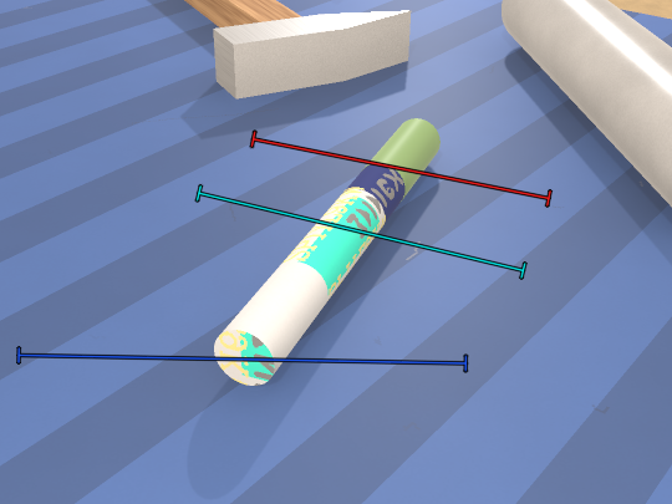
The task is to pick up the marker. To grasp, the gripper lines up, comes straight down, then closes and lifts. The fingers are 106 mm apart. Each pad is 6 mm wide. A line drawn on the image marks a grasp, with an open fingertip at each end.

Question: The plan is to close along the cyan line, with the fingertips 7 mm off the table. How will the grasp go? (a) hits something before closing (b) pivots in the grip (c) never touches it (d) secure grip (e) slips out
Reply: d
